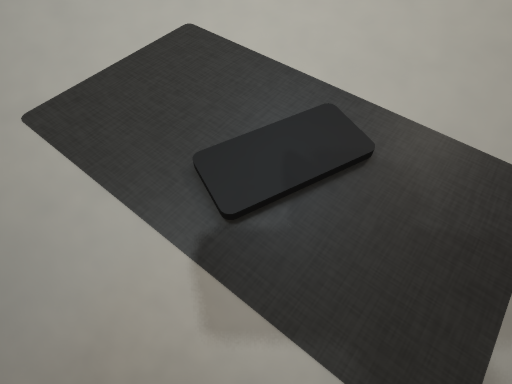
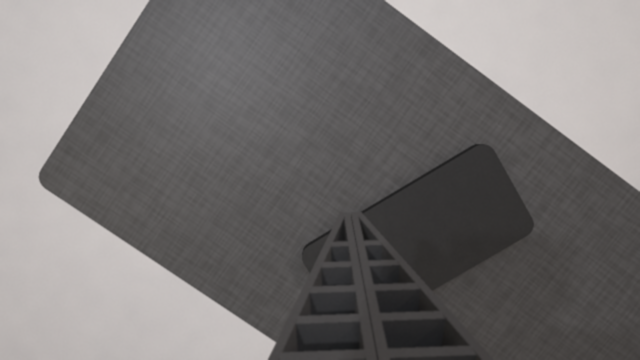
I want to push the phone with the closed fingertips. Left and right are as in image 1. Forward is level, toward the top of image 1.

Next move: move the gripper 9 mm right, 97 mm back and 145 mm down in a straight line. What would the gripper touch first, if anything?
Nothing
